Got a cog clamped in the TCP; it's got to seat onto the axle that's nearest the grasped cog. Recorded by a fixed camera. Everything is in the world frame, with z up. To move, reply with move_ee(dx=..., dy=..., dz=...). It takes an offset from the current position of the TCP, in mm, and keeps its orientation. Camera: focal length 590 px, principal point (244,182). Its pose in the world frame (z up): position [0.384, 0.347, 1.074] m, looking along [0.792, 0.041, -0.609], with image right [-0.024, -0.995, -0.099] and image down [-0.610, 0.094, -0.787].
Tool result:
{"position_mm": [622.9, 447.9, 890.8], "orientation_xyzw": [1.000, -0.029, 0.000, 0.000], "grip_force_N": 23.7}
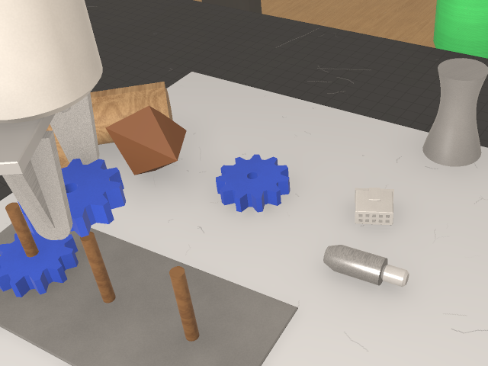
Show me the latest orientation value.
[1.000, -0.029, 0.000, 0.000]
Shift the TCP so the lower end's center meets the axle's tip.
move_ee(dx=0.0, dy=0.1, dz=-21.6)
